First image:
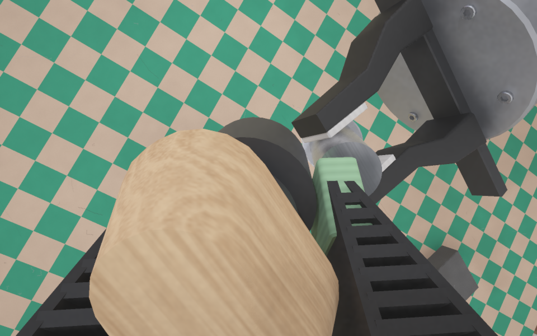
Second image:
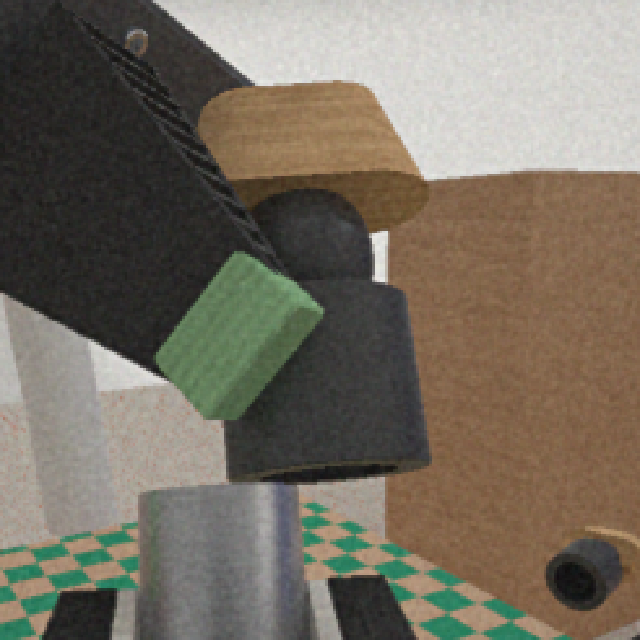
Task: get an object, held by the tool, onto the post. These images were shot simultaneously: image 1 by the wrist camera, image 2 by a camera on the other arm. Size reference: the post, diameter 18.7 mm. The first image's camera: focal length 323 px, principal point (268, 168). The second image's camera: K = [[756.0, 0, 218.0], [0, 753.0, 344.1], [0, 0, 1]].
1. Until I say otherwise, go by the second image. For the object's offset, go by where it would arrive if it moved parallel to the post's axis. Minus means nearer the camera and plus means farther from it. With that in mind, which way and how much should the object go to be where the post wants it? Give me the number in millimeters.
-23 mm
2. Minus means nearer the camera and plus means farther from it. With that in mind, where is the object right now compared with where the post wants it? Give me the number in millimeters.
+23 mm
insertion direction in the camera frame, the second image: [0.05, 0.96, -0.28]
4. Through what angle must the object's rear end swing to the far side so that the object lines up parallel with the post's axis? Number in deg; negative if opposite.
0
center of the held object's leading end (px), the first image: (255, 169)
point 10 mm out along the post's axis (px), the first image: (356, 185)
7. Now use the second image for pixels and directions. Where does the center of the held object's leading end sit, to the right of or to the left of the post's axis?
right
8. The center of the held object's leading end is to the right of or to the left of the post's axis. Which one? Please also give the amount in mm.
right, 14 mm
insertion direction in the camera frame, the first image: [0.06, -0.29, 0.95]
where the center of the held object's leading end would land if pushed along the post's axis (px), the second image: (330, 500)
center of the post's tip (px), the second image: (218, 492)
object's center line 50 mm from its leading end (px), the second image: (294, 168)
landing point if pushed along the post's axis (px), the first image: (256, 165)
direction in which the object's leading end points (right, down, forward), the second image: [0.07, 0.96, -0.28]
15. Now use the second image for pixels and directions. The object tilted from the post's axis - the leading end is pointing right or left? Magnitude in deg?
right, 1 degree
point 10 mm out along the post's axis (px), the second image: (214, 408)
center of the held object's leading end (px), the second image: (328, 474)
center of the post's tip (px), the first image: (349, 173)
